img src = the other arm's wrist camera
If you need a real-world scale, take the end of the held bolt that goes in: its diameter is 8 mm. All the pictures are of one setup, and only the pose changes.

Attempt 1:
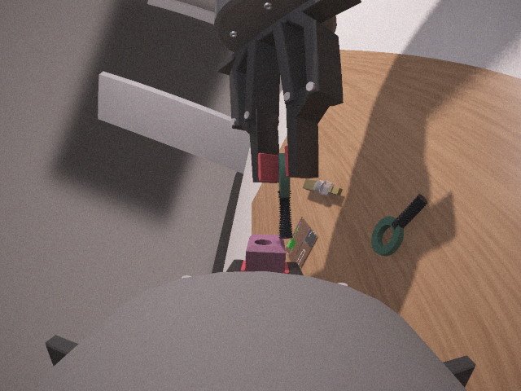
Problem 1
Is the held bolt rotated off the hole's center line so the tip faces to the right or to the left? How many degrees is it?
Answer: right, 5 deg
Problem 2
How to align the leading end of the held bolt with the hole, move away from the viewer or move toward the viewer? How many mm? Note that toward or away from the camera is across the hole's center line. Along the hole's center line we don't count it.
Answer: toward, 7.0 mm
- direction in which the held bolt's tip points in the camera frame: [0.03, 1.00, -0.05]

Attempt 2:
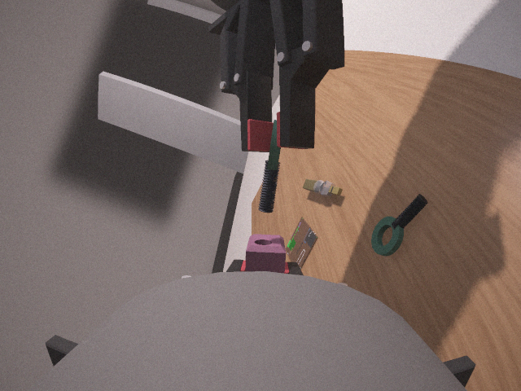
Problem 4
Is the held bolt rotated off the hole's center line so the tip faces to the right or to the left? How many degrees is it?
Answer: left, 6 deg
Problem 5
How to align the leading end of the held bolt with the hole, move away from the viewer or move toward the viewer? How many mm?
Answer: toward, 2.8 mm
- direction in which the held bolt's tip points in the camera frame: [-0.14, 0.96, 0.24]

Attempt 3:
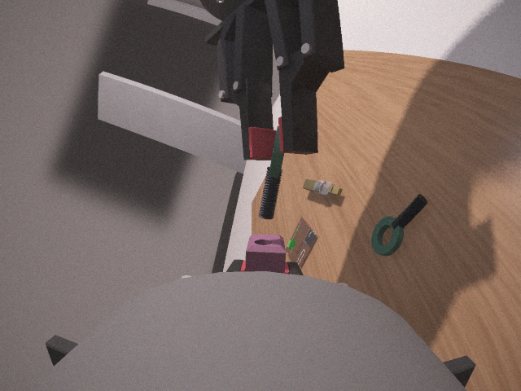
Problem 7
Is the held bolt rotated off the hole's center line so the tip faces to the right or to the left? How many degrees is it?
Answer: left, 8 deg
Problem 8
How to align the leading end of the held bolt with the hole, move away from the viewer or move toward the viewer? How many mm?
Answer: toward, 1.8 mm
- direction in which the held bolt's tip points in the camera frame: [-0.16, 0.94, 0.28]

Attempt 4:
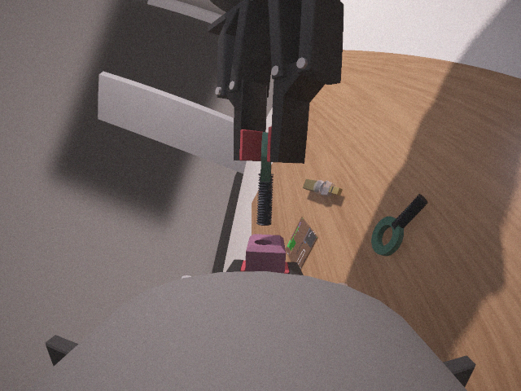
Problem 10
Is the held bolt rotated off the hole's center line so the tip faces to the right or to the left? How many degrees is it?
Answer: 0 deg
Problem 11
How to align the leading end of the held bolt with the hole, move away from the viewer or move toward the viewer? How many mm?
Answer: 0.0 mm
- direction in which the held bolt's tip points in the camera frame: [-0.04, 0.99, 0.14]

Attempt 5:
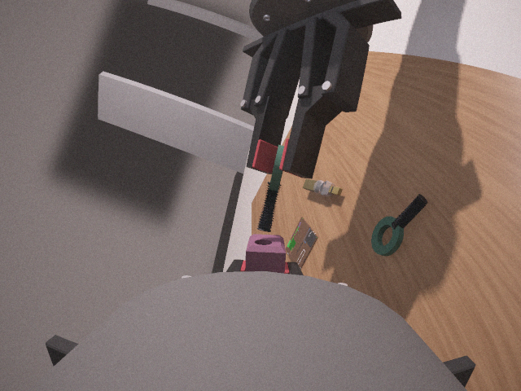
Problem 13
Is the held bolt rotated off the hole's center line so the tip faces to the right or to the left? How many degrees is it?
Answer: left, 10 deg
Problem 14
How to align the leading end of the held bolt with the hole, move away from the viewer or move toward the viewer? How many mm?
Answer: toward, 4.4 mm
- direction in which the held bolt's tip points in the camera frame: [-0.22, 0.97, -0.01]

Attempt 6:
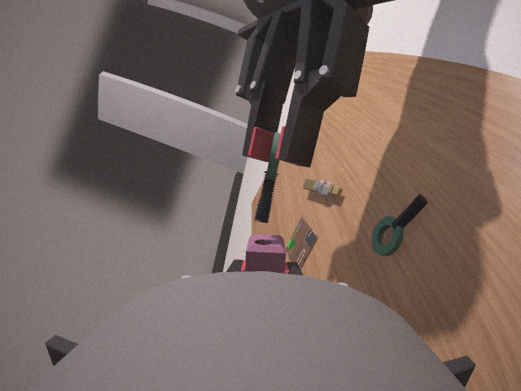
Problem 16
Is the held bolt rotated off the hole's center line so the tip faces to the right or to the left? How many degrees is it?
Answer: left, 10 deg
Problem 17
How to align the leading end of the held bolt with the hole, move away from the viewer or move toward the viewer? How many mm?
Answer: toward, 1.2 mm
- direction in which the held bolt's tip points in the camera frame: [-0.21, 0.98, 0.05]

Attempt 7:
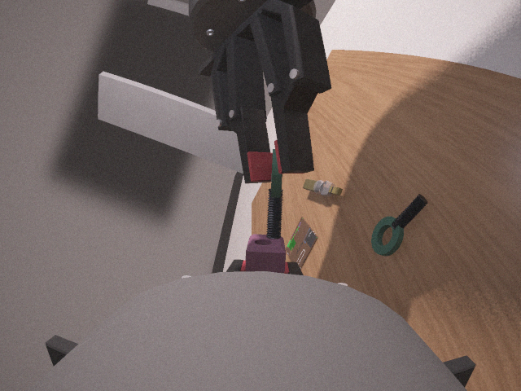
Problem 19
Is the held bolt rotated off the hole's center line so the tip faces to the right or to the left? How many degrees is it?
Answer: 0 deg
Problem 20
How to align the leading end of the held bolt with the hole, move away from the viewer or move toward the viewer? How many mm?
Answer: toward, 4.0 mm
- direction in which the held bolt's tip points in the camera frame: [-0.04, 0.99, 0.14]

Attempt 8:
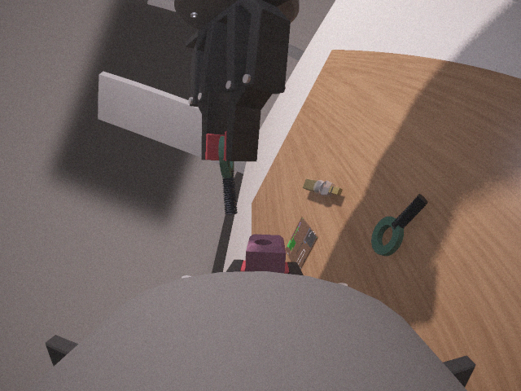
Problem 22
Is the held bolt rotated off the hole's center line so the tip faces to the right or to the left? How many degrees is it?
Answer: right, 6 deg
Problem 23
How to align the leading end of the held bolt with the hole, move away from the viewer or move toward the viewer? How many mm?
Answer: toward, 24.3 mm
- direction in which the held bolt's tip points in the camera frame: [0.06, 0.99, 0.15]
